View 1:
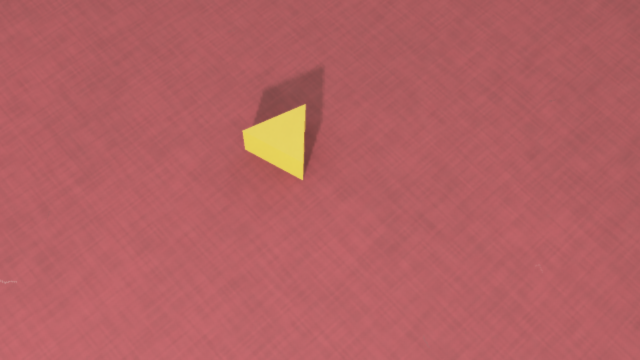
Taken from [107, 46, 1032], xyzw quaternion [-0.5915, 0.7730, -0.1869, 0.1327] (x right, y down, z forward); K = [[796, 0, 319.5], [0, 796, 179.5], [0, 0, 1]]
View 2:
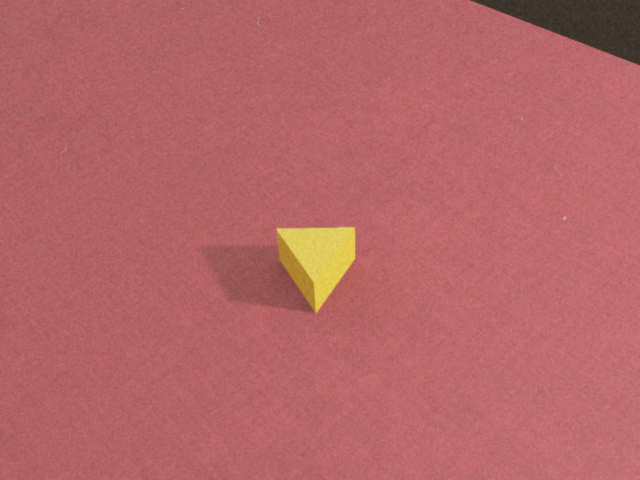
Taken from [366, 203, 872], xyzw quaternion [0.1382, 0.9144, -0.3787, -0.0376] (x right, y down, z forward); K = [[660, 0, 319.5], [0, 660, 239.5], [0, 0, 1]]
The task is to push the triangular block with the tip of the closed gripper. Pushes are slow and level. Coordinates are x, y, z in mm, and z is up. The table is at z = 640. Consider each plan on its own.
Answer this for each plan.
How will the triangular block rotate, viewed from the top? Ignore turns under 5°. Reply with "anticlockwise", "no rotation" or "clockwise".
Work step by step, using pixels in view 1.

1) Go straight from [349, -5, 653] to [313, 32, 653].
Center of mass: [284, 141]
Path: [282, 88] to [232, 157]
Looking along the push, its line passes 18 mm right of the center of mass.
Pushing on the right turns it counterclockwise.
Answer: anticlockwise

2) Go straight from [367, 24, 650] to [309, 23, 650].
Center of mass: [284, 141]
Path: [226, 76] to [250, 163]
Looking along the push, its line passes 21 mm right of the center of mass.
Pushing on the right turns it counterclockwise.
Answer: anticlockwise

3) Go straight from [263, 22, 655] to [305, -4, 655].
Center of mass: [284, 141]
Path: [272, 234] to [302, 153]
Looking along the push, its line passes 13 mm right of the center of mass.
Pushing on the right turns it counterclockwise.
Answer: anticlockwise
